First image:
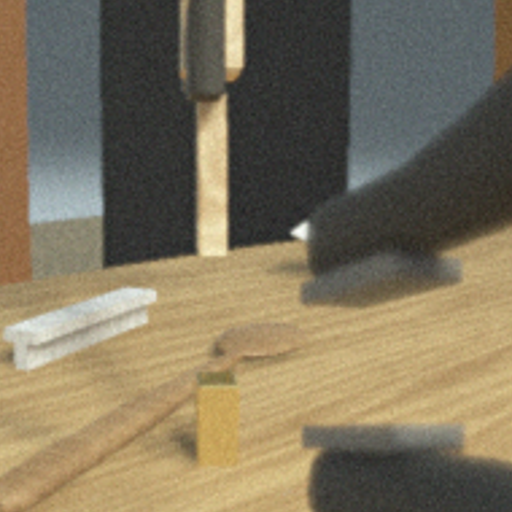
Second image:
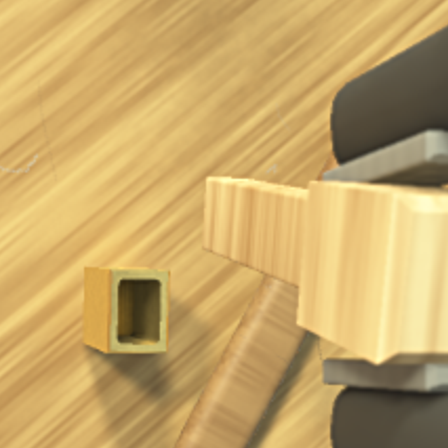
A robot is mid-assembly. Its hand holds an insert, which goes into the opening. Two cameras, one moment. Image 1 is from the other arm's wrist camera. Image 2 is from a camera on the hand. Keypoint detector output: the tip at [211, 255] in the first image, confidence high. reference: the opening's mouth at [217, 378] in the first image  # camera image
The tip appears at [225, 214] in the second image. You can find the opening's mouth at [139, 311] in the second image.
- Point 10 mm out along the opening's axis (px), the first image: [217, 333]
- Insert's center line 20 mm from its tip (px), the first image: [211, 154]
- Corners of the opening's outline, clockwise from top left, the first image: [201, 372], [229, 372], [233, 384], [204, 384]
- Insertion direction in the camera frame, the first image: [0.00, 0.94, 0.34]
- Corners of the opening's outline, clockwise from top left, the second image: [118, 278], [161, 279], [159, 344], [116, 344]
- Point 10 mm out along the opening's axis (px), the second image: [157, 315]
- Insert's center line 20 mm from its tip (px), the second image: [291, 233]
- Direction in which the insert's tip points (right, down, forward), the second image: [-0.26, -0.21, 0.94]
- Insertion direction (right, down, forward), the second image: [-0.27, -0.09, 0.96]
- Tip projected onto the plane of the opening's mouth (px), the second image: [158, 221]
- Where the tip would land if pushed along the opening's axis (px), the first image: [209, 396]

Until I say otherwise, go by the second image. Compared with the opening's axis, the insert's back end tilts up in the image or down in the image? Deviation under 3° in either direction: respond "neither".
Down

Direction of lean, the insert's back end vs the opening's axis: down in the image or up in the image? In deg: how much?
7° down

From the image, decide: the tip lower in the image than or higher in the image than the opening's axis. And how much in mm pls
13 mm higher

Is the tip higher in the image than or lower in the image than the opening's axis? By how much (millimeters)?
13 mm higher

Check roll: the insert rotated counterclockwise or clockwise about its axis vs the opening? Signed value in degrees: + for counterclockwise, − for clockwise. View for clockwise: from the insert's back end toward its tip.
0

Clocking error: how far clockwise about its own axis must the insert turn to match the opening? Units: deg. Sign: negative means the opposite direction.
0

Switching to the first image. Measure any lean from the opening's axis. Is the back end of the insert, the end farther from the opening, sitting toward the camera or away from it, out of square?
Away from it
